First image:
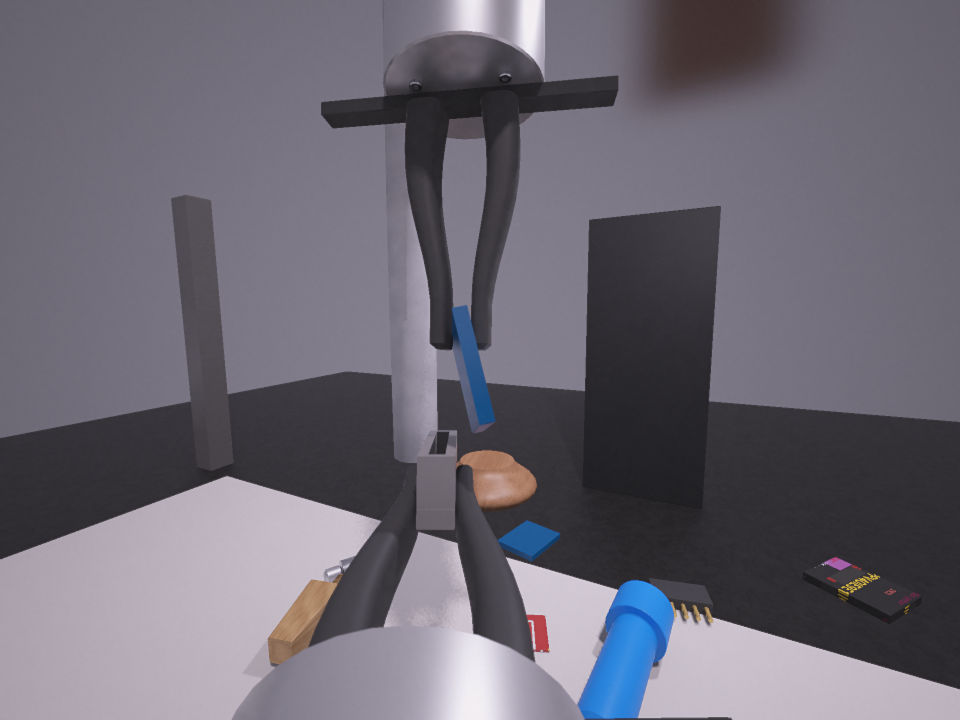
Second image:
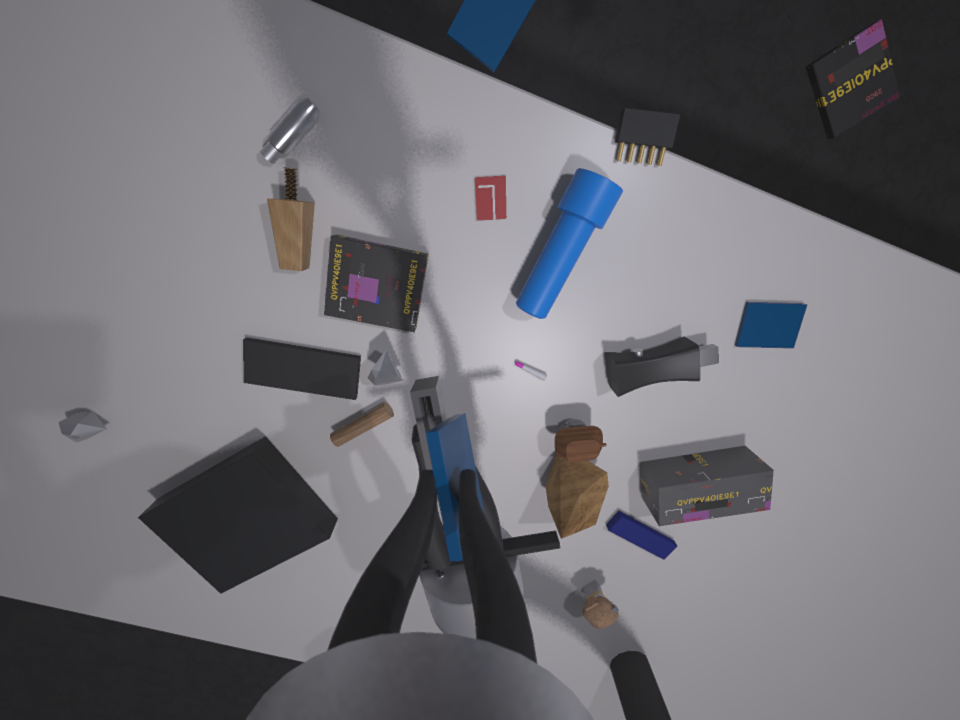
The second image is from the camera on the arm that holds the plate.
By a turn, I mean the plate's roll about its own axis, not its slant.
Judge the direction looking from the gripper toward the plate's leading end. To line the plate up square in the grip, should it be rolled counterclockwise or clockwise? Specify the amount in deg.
clockwise, 11 deg

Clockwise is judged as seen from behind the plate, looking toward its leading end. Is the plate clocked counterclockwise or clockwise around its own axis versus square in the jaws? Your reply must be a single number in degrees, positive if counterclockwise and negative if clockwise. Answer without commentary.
11

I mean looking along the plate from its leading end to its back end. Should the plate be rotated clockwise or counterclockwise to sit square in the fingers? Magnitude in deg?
counterclockwise, 11 deg
